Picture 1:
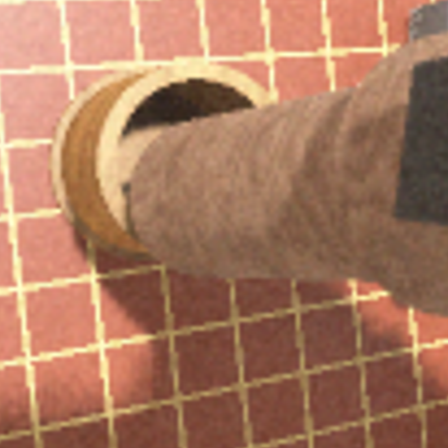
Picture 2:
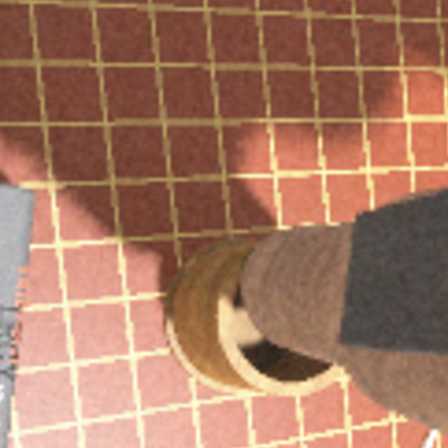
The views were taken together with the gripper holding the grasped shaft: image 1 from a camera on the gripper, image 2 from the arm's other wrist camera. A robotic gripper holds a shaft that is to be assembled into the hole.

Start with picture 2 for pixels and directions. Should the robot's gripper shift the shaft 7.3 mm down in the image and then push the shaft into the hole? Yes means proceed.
No. Tilt the shaft's rear end 3° up in the image and 8° away from the camera, pivoting on its leading end. Then make that move, and push it straight in.
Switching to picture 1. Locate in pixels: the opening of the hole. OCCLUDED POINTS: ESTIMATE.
(200, 161)
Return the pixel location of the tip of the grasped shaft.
(200, 198)
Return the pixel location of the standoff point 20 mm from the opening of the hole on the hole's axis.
(233, 160)
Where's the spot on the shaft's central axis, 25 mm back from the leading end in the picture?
(260, 193)
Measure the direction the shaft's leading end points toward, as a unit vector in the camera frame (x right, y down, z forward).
[-0.63, 0.06, 0.77]
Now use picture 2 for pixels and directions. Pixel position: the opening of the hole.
(294, 317)
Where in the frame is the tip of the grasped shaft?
(300, 287)
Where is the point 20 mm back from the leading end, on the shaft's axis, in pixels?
(325, 291)
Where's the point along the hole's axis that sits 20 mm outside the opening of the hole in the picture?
(329, 317)
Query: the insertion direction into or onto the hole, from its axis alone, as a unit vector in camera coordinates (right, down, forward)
[-0.52, 0.00, 0.85]
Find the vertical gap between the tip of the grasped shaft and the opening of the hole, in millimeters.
2.1
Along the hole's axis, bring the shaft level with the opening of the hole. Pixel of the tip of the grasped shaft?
(296, 287)
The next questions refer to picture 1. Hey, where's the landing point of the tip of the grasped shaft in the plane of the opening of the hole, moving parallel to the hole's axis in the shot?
(197, 198)
